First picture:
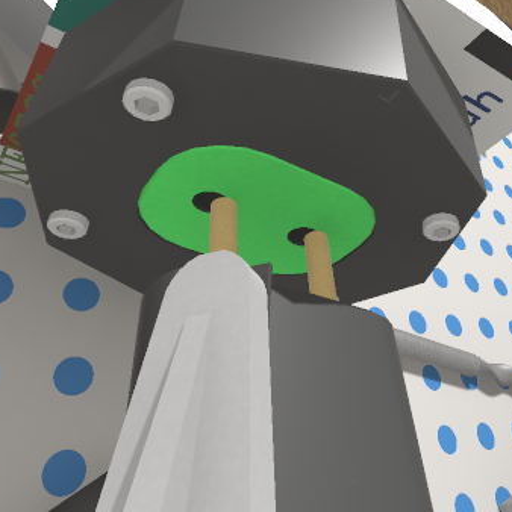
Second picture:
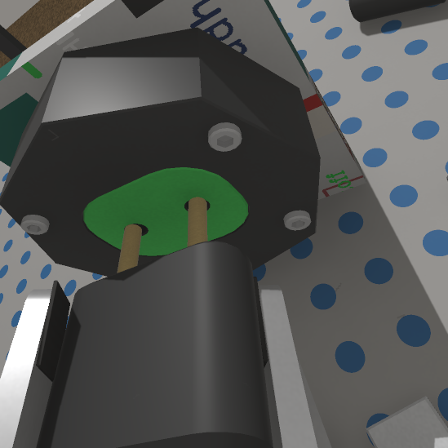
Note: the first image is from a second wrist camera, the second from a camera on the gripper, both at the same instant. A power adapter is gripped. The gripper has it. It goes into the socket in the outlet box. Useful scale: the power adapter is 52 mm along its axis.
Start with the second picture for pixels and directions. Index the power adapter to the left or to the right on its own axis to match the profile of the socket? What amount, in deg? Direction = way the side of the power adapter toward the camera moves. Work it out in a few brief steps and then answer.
Across its tip, its midline runs from (127, 231) to (205, 198)
Matched to the socket, that would run from (127, 231) to (204, 197)
So it's rolled about 2° to the right
=> left, 2°

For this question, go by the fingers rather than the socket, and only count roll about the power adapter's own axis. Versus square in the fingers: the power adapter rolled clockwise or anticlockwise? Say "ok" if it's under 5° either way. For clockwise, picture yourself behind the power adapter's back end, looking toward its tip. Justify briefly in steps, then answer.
Across its tip, its midline runs from (127, 231) to (205, 198)
Square in the fingers, that would run from (117, 215) to (211, 216)
So it's rolled about 32° anticlockwise
=> anticlockwise

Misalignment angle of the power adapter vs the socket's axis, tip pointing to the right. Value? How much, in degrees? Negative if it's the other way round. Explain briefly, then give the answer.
Tip at (164, 215)
30 mm back along its center line: (154, 335)
If it were straight, that would be at (160, 343)
The difference has a component of 6.3 px to the left
At about 5.17 px/mm, that's 6.3 / 5.17 = 1.2 mm
Its back end leans asin(1.2 / 30) = 2° that way, so its tip points to the right
=> 2

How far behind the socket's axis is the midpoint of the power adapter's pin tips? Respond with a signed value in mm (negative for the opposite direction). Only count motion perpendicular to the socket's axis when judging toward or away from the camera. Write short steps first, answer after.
The second picture: tip at (164, 215), socket at (165, 218)
The first picture: tip at (271, 220), socket at (259, 220)
Let g be the gap along the axis, d the offset away from the second picture's camera, and s the offset to the right in the second picture
s ≈ -0.3 mm
In the second picture it looks -0.7 mm out along the axis: 0.84 g + 0.55 d = -0.7
In the first picture it looks 2.2 mm across the axis (right is positive): -0.9 d + 0.43 s = 2.2
Solving: g = 0.9 mm, d = -2.6 mm
=> -2.6

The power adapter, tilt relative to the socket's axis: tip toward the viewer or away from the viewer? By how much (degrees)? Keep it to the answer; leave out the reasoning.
away, 8°
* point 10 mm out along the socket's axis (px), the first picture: (254, 270)
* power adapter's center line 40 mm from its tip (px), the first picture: (287, 469)
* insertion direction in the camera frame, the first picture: [-0.02, -0.75, 0.66]
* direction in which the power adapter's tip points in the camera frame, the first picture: [-0.13, -0.69, 0.71]
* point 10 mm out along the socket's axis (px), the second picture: (164, 254)
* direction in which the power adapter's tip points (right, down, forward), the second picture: [0.01, -0.65, 0.76]
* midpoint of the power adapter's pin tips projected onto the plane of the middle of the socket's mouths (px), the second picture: (164, 212)
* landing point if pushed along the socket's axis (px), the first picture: (272, 217)

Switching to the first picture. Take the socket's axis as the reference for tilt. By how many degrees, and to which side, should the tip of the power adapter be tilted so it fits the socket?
6° to the right
